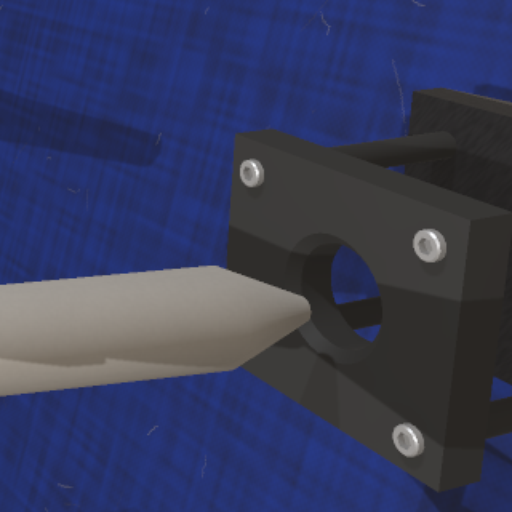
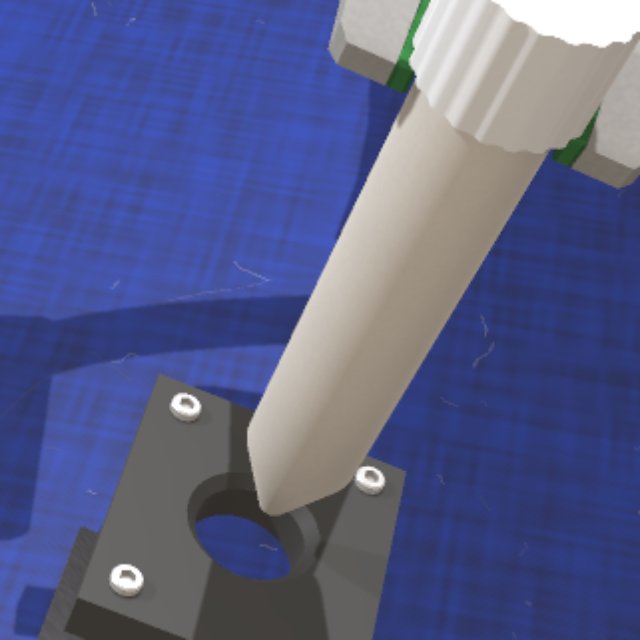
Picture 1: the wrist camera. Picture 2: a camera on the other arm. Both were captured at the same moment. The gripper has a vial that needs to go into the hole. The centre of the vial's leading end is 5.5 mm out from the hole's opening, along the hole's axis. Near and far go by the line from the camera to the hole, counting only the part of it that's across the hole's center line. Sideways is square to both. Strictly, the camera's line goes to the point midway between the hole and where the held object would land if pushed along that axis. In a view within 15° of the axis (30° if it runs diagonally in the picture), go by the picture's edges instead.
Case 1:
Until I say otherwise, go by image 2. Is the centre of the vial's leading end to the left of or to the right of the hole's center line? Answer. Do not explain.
Right
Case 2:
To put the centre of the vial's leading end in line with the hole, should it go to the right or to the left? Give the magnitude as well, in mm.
1 mm left
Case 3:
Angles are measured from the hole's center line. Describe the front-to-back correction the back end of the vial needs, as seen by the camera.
Leaning away from the camera
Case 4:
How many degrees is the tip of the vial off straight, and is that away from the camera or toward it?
8°, away from the camera
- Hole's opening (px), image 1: [331, 298]
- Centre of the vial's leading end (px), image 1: [303, 309]
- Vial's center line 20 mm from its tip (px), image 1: [185, 321]
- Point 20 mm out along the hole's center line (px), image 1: [226, 318]
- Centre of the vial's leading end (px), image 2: [272, 504]
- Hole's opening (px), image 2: [254, 526]
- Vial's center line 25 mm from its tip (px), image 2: [327, 401]
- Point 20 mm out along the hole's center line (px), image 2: [301, 434]
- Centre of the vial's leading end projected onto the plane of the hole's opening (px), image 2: [260, 527]
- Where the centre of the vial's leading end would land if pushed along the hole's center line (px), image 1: [331, 303]
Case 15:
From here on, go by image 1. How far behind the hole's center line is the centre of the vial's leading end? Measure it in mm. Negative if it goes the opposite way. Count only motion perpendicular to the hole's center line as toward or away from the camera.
0
